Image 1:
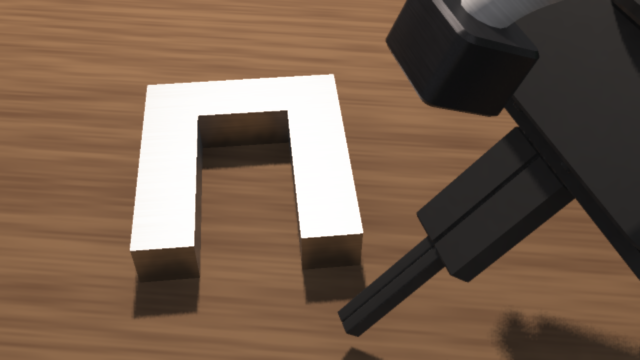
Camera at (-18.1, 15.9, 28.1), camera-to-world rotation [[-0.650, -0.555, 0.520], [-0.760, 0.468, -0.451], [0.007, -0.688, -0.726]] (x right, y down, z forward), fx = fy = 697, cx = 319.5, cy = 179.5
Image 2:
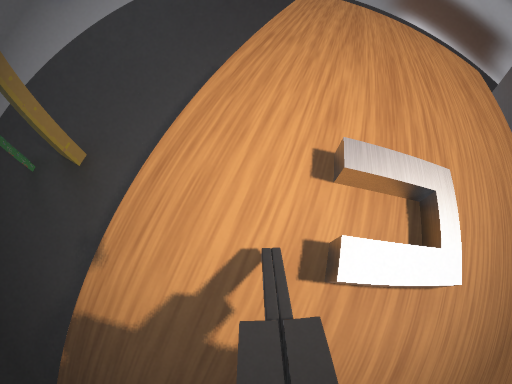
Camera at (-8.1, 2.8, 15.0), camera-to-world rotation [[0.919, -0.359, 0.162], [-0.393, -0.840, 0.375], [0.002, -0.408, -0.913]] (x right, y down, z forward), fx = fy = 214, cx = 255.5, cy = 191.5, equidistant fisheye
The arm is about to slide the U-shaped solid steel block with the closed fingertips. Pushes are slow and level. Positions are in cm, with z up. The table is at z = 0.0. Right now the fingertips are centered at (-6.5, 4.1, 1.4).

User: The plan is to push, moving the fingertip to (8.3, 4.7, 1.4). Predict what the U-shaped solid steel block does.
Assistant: It slides, and turns clockwise by about 25° (seen from above).

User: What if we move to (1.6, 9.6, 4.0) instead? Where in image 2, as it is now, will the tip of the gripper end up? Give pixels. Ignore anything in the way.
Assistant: (341, 127)

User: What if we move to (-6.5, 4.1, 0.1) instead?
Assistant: (269, 255)
